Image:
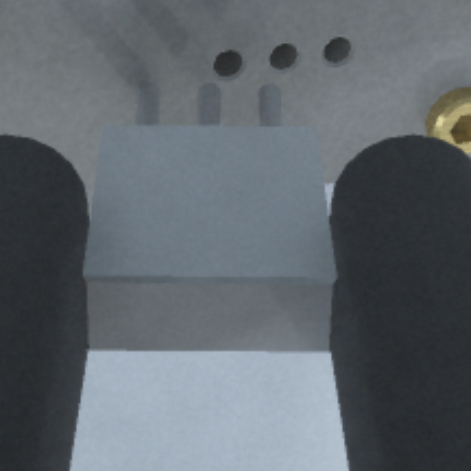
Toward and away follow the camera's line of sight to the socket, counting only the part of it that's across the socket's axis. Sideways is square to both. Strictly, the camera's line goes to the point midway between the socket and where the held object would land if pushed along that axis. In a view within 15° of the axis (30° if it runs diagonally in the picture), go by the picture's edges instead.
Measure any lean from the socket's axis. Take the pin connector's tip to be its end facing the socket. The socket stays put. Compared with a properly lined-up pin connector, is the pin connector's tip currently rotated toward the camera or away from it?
The tip is rotated 11° away from the camera.
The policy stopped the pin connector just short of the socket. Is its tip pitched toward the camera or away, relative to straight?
Its tip is pitched away from the camera.
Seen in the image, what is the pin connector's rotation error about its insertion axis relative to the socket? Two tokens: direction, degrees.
anticlockwise 2
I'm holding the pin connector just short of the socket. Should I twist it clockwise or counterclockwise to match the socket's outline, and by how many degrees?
Clockwise, 2 degrees.
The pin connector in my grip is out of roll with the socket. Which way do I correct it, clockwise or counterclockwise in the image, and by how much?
Clockwise, by 2°.
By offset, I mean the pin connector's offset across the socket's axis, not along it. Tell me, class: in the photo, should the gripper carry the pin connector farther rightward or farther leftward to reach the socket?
It should carry it farther rightward.
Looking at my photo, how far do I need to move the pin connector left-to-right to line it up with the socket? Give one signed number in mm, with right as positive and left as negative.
+7.0 mm
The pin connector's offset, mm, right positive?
-7.0 mm
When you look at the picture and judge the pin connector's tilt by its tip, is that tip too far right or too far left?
The tip is too far right.
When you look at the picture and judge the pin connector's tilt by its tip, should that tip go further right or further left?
The tip should go further left.
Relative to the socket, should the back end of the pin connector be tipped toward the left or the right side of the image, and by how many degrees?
Toward the right side, 14 degrees
